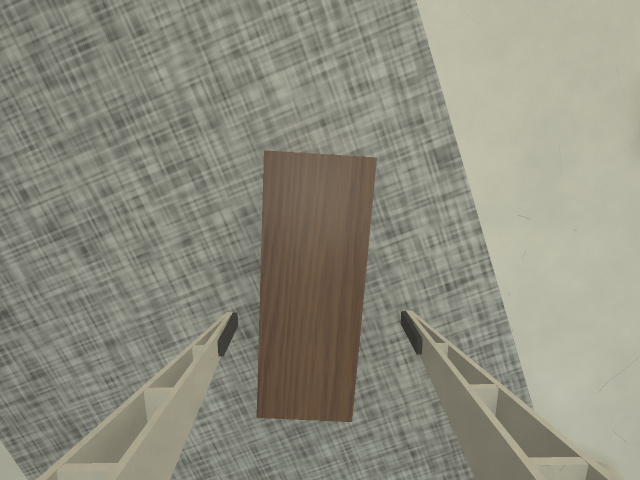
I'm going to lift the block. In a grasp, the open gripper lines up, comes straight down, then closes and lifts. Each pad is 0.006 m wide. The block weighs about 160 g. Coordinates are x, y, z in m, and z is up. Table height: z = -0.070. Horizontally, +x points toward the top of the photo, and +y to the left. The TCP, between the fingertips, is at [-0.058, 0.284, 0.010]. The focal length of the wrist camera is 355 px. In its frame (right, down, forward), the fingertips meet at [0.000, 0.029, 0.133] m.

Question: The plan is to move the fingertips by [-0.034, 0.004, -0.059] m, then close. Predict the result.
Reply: It's held firmly, and lifts cleanly.
